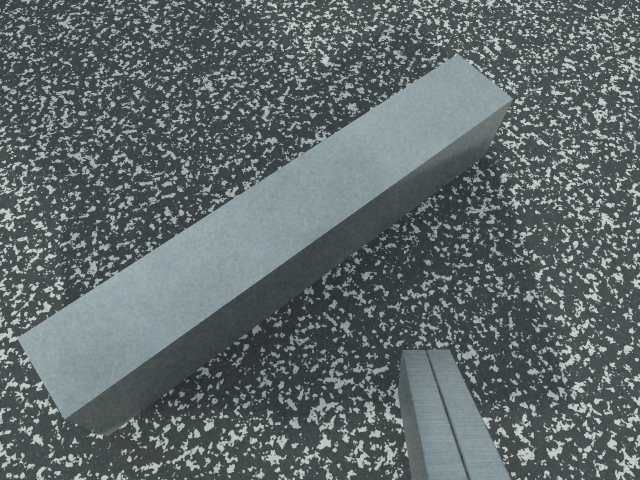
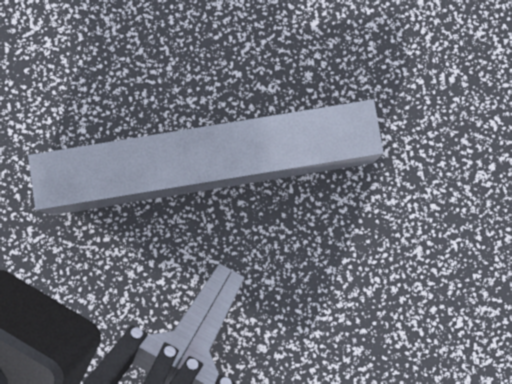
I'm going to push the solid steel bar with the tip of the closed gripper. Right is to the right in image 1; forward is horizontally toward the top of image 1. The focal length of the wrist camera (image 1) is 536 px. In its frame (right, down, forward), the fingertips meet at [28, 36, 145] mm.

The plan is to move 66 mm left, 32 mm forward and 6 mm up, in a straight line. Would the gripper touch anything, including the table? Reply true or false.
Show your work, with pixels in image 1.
Path of the gripper's tip: [423, 372] to [186, 252]
Height above the table: 13 mm to 20 mm
After 40 mm, a finger hits the solid steel bar at [269, 284].
Answer: true

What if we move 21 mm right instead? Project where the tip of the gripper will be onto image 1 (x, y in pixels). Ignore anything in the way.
[499, 372]
